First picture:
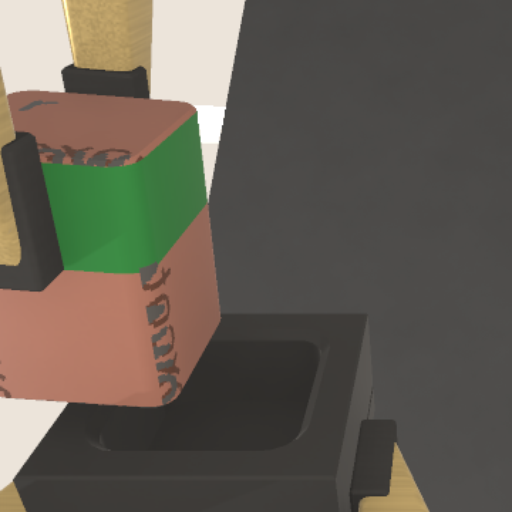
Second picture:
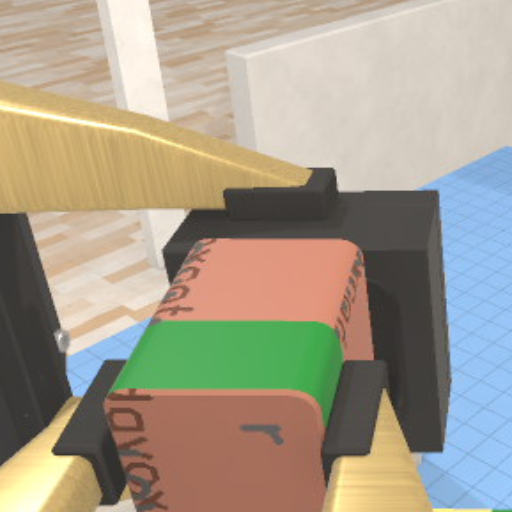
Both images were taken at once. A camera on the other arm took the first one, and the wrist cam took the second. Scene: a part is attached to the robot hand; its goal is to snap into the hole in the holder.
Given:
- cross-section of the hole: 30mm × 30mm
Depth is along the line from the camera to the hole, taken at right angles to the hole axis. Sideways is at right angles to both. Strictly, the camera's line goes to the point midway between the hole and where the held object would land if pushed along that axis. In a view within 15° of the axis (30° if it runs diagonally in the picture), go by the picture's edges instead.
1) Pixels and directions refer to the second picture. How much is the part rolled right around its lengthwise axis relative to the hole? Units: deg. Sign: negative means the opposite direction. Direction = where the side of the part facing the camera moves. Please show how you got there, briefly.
Across its leading end, its midline runs from [206, 307] to [365, 307]
Matched to the hole, that would run from [207, 308] to [365, 306]
So it's rolled about 1° right
=> 1

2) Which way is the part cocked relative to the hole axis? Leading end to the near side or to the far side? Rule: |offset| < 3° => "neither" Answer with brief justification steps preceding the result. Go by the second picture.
Leading end at [286, 307]
30 mm back along its center line: [237, 437]
If it were straight, that would be at [235, 425]
The difference has a component of 10.8 px to the far side
At about 5.7 px/mm, that's 10.8 / 5.7 = 1.9 mm
Its back end leans asin(1.9 / 30) = 4° that way, so its leading end points to the near side
=> Near side

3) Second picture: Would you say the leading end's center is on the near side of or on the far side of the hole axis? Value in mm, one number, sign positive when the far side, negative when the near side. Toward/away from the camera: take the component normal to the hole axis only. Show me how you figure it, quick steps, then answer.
The second picture: leading end at [286, 307], hole at [310, 359]
The first picture: leading end at [115, 352], hole at [217, 382]
Let g be the gap along the axis, d the offset away from the second picture's camera, and s the offset to the right in the second picture
s ≈ -6.9 mm
In the second picture it looks -6.7 mm out along the axis: 0.6 g + 0.8 d + 0.03 s = -6.7
In the first picture it looks 7.9 mm out along the axis: 0.83 g - 0.41 d + 0.39 s = 7.9
Solving: g = 6.4 mm, d = -12.9 mm
=> -12.9

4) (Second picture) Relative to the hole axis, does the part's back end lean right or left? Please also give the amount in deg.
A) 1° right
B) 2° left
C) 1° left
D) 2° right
D
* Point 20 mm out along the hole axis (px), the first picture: [194, 271]
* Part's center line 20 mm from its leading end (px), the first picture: [90, 234]
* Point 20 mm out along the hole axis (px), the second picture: [284, 432]
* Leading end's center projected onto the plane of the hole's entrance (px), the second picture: [295, 287]
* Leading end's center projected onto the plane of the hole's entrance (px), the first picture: [124, 384]
